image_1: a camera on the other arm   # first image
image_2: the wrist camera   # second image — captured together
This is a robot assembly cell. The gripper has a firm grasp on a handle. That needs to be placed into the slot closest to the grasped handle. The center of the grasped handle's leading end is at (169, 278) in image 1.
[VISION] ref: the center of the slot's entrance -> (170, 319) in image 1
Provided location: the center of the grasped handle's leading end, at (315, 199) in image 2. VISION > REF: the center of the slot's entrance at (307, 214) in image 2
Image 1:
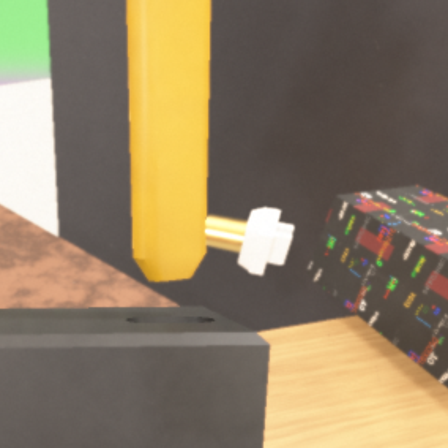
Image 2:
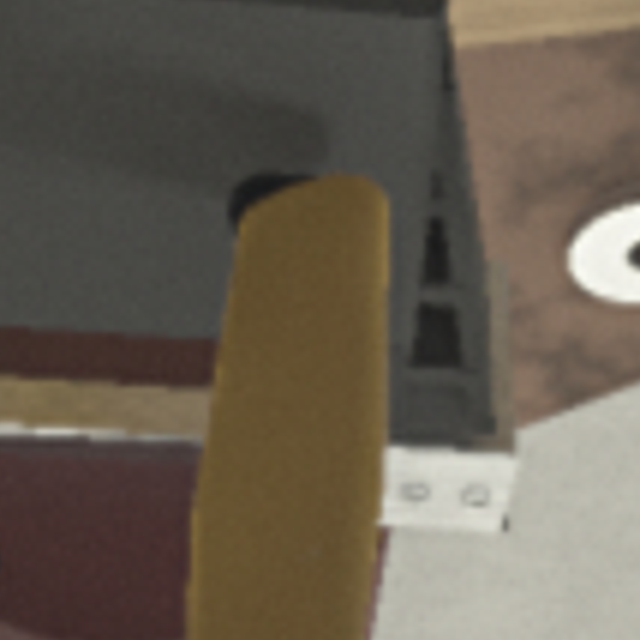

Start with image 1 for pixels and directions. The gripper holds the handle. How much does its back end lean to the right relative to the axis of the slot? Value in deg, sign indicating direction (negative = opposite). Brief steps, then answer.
Leading end at (169, 278)
30 mm back along its center line: (169, 84)
If it were straight, that would be at (173, 89)
The difference has a component of 4.3 px to the left
At about 6.39 px/mm, that's 4.3 / 6.39 = 0.7 mm
Its back end leans asin(0.7 / 30) = 1° that way, so its leading end points to the right
=> -1
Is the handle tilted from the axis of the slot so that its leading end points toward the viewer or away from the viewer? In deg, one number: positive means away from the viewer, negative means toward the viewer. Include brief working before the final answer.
Leading end at (169, 278)
30 mm back along its center line: (169, 84)
If it were straight, that would be at (173, 89)
The difference has a component of 5.6 px toward the viewer
At about 2.32 px/mm, that's 5.6 / 2.32 = 2.4 mm
Its back end leans asin(2.4 / 30) = 5° that way, so its leading end points away from the viewer
=> 5
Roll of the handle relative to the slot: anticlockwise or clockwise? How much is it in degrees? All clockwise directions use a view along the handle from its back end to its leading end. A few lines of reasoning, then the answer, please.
Across its leading end, its midline runs from (150, 280) to (188, 276)
Matched to the slot, that would run from (146, 279) to (193, 277)
So it's rolled about 25° anticlockwise
=> 25° anticlockwise
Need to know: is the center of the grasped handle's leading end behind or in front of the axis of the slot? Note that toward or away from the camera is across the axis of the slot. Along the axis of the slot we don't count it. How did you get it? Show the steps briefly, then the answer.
Image 1: leading end at (169, 278), slot at (170, 319)
Image 2: leading end at (315, 199), slot at (307, 214)
Let g be the gap along the axis, d the offset away from image 1's camera, and s the offset to the right in image 1
s ≈ -0.2 mm
In image 1 it looks 7.1 mm out along the axis: 0.99 g + 0.14 d = 7.1
In image 2 it looks -1.3 mm out along the axis: 0.39 g - 0.9 d + 0.2 s = -1.3
Solving: g = 6.6 mm, d = 4.2 mm
=> Behind
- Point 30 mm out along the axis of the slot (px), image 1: (174, 126)
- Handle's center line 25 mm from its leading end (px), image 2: (302, 344)
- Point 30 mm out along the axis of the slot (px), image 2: (305, 362)
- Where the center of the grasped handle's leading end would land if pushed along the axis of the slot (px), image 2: (315, 172)
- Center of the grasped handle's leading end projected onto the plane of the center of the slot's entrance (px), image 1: (169, 316)
